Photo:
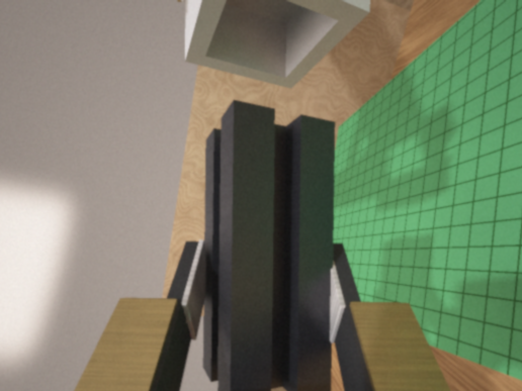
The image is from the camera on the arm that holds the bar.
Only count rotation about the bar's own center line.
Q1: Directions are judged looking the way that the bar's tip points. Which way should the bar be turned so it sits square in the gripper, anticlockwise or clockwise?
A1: anticlockwise
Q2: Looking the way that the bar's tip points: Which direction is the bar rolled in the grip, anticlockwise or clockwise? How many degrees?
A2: 24° clockwise
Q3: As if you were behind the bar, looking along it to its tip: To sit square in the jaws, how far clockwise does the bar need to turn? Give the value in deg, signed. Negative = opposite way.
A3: -24
